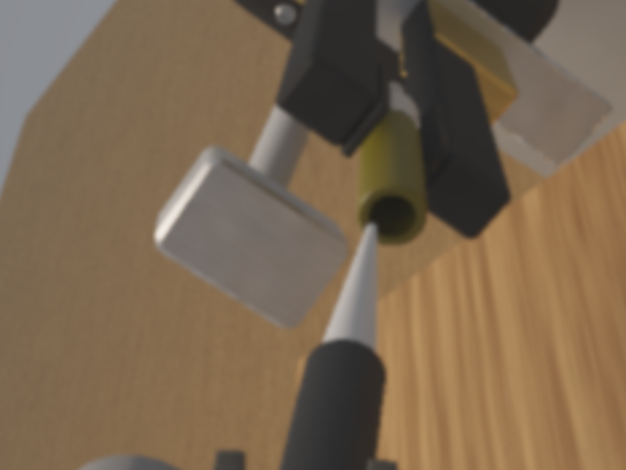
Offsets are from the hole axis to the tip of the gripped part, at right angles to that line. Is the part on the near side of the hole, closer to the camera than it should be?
Yes

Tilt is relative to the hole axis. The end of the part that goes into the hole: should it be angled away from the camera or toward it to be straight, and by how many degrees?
Away from the camera, 2°

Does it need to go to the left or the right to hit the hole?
right

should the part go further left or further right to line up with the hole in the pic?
further right

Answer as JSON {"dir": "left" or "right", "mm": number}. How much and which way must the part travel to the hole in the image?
{"dir": "right", "mm": 2.6}

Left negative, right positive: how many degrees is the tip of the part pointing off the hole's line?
5°

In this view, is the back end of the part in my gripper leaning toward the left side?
Yes
